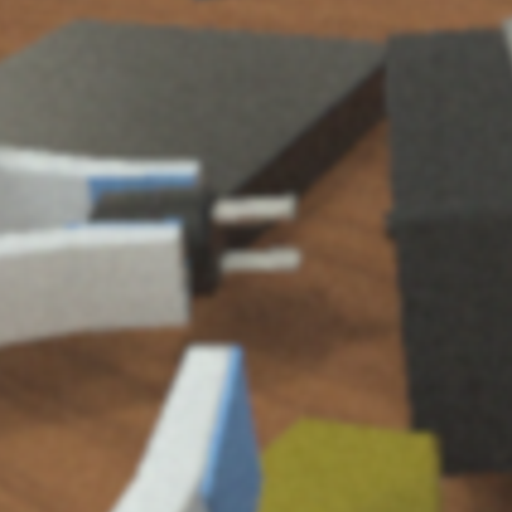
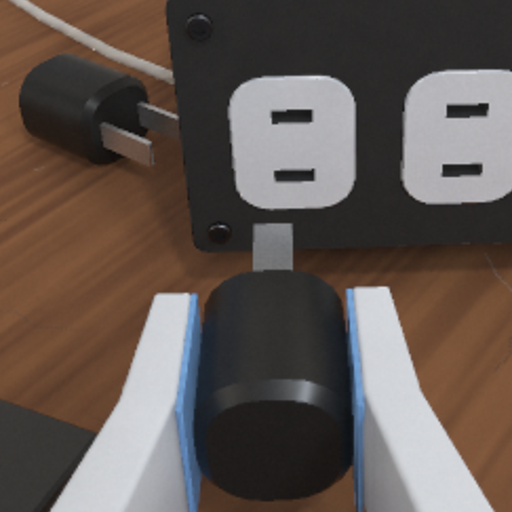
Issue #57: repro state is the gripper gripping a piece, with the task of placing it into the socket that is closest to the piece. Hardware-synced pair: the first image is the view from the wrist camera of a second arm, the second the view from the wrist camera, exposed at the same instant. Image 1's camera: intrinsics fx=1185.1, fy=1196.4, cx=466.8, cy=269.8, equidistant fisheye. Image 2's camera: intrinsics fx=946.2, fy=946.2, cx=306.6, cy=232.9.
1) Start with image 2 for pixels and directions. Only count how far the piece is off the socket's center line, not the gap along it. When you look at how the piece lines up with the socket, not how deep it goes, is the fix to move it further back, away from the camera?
No

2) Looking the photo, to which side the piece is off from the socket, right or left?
Left

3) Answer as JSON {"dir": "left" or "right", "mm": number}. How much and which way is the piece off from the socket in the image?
{"dir": "left", "mm": 3.4}
